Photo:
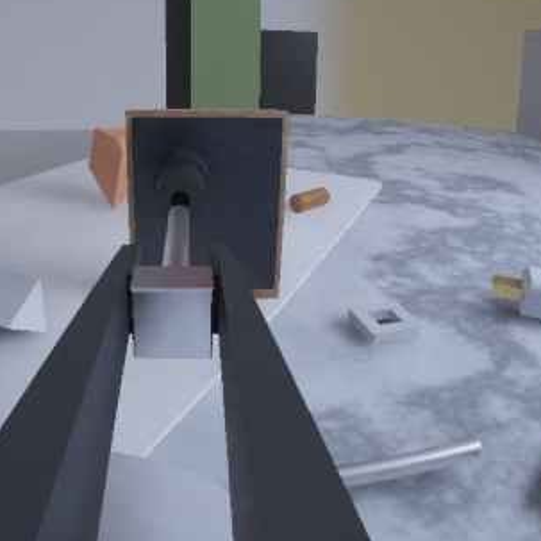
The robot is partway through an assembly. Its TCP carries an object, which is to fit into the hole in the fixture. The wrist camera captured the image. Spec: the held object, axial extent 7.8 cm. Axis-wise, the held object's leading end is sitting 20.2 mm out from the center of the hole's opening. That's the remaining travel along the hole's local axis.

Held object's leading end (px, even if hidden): [179, 214]
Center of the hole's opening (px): [180, 200]
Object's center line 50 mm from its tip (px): [175, 272]
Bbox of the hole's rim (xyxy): [170, 190, 190, 209]
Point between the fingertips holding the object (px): [175, 270]
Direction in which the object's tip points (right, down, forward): [0.00, -0.35, 0.94]
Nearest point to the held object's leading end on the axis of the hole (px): [179, 216]
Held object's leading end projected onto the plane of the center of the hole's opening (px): [180, 198]
